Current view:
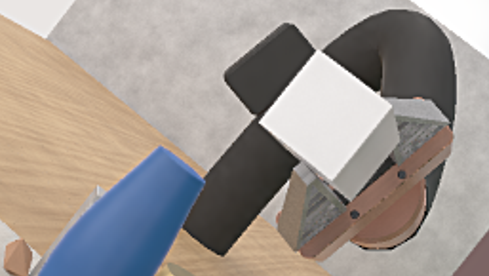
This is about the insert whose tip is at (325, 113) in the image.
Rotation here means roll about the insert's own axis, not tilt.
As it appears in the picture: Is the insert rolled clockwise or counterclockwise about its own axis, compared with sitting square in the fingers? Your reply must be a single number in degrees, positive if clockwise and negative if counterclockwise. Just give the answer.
-11
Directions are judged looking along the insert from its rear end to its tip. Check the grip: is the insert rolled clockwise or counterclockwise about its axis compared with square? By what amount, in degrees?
Clockwise, 11°
